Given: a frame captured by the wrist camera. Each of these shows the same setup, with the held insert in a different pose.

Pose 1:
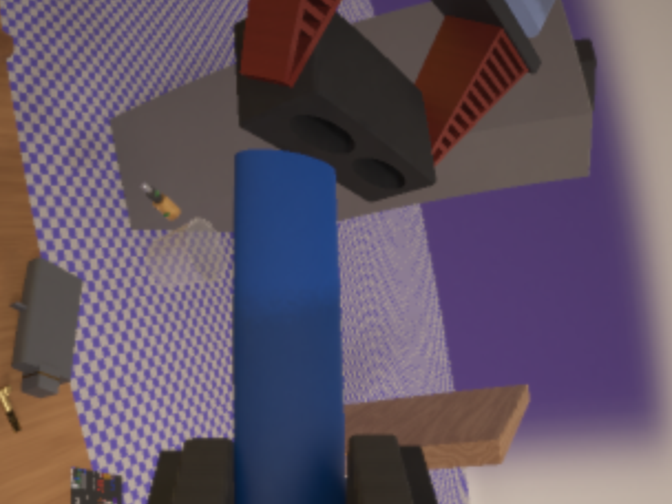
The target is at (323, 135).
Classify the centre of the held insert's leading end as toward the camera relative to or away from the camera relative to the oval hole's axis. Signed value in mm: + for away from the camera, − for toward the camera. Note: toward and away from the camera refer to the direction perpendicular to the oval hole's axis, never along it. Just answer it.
-12
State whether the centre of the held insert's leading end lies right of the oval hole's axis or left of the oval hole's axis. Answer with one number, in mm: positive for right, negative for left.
-9
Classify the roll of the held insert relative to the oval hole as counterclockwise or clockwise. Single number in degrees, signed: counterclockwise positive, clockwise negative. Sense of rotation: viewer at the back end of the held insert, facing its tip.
31

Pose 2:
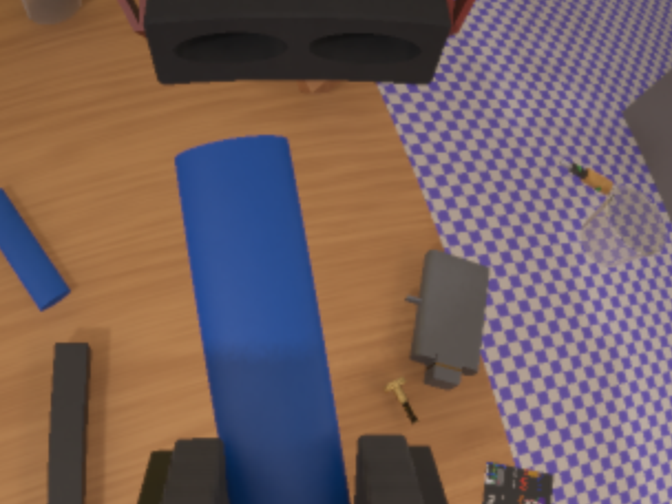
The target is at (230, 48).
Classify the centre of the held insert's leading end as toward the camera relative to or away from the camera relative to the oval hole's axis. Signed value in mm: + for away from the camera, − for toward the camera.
4
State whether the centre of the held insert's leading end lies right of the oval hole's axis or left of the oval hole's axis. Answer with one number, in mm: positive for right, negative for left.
1
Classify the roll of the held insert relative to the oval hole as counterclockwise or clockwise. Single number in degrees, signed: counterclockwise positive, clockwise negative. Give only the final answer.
1

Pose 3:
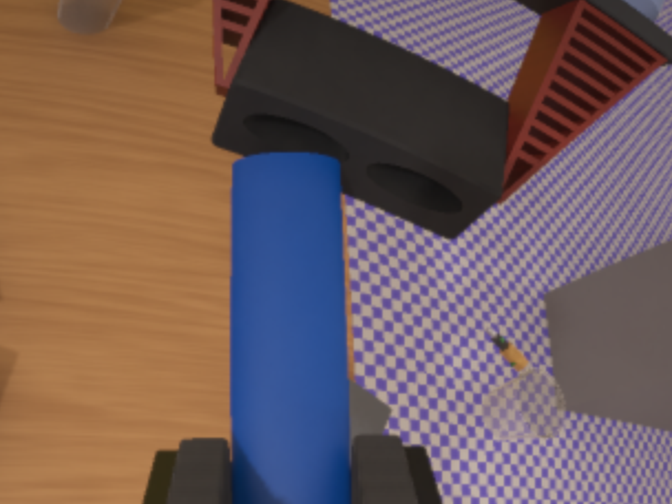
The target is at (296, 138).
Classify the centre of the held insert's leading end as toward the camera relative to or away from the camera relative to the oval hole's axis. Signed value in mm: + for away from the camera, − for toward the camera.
5
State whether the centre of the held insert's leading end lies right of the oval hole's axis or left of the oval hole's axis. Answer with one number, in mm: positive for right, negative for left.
0
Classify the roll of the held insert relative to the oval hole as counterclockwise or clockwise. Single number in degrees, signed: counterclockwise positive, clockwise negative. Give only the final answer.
17

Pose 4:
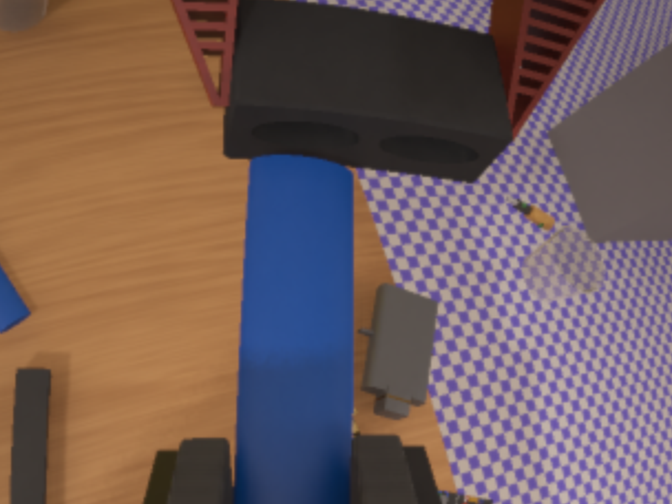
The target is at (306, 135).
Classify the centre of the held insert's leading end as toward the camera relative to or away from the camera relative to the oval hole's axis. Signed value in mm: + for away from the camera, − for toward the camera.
4
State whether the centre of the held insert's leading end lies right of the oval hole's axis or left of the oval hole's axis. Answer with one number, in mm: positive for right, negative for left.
-1
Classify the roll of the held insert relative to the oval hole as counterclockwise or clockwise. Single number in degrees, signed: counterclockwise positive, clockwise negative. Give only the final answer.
-2
